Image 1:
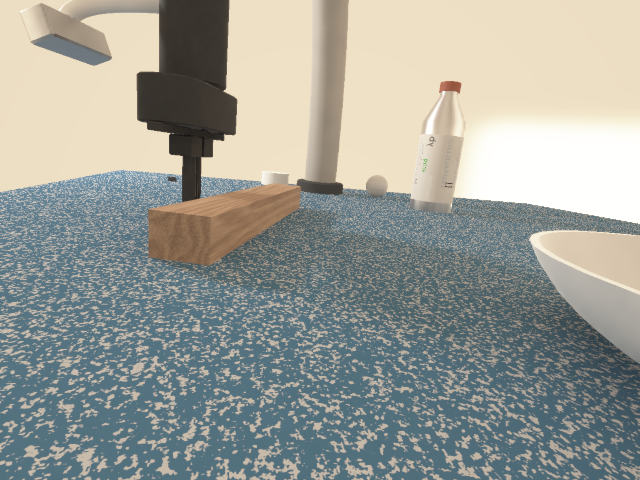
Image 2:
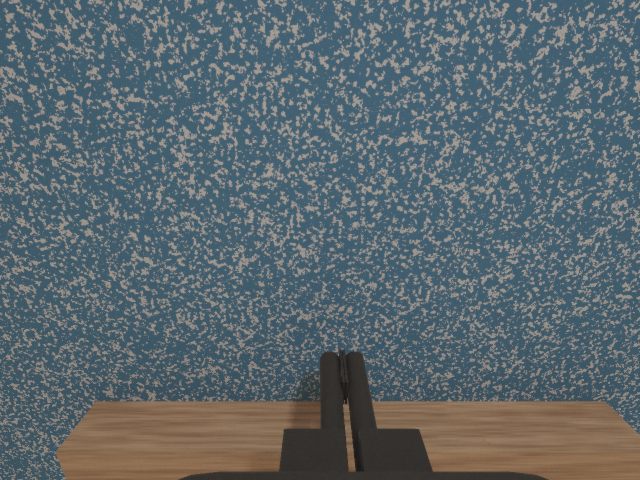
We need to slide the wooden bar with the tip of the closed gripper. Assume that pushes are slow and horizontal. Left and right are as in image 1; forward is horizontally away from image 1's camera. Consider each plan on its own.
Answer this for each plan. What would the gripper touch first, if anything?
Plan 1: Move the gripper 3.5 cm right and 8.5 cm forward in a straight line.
Nothing
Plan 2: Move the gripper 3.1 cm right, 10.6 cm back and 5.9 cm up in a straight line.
Nothing
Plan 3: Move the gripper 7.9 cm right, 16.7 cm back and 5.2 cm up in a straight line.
Nothing
